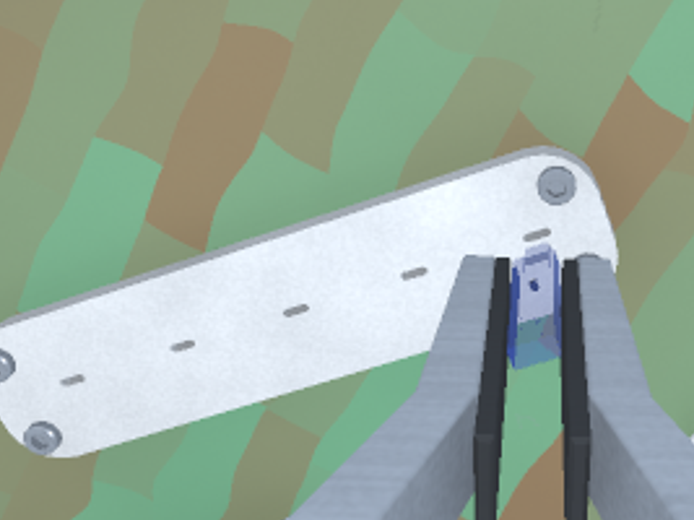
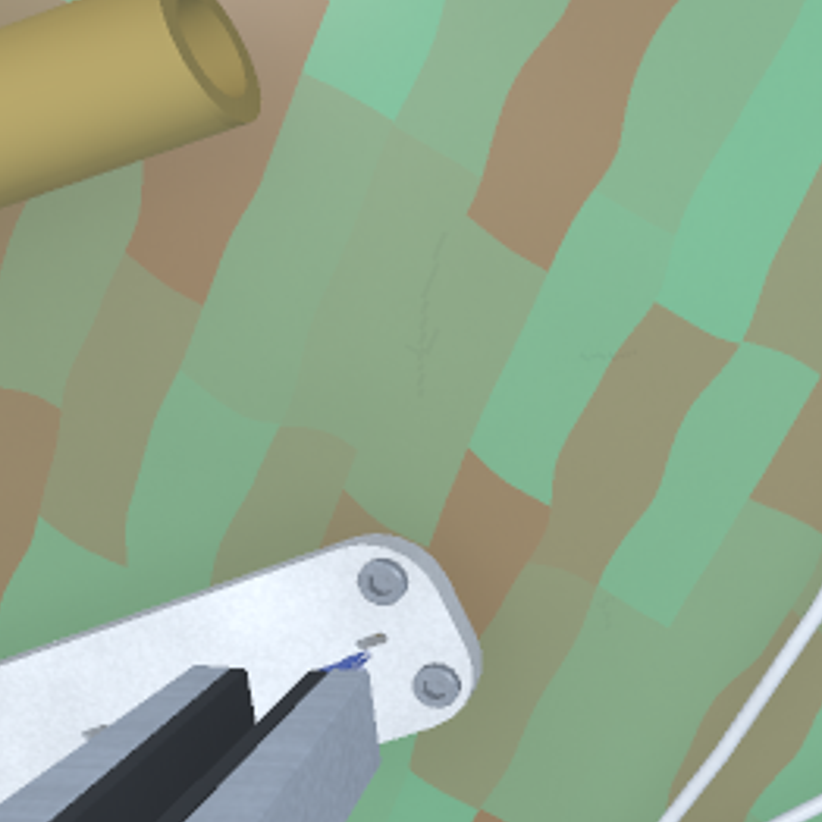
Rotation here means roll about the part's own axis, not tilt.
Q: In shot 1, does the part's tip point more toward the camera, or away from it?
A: away

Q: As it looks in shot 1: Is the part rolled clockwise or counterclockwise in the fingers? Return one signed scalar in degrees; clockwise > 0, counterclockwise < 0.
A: -20

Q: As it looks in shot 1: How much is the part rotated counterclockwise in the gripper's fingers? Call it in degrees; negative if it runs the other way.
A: 20

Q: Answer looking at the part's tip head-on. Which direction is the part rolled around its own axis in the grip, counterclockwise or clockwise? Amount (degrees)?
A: 20° clockwise
